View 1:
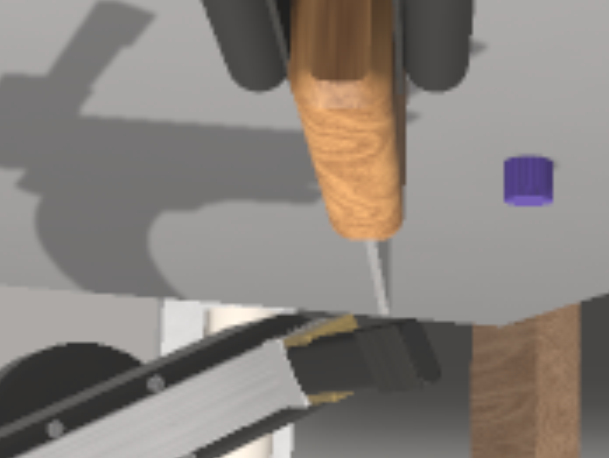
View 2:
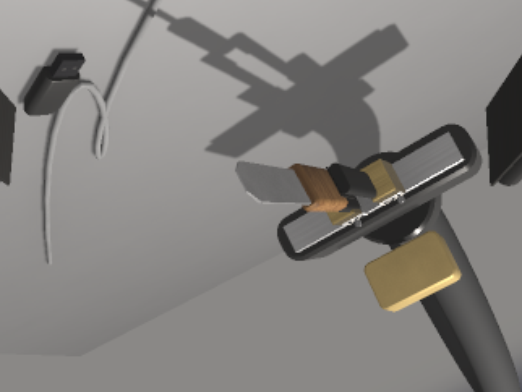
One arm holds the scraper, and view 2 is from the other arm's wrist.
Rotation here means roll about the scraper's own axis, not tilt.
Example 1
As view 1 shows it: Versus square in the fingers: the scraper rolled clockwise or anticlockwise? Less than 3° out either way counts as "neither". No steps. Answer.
neither

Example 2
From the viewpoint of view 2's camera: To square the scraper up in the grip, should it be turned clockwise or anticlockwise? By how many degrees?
Clockwise, 1.0°

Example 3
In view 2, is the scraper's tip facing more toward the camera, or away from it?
Toward
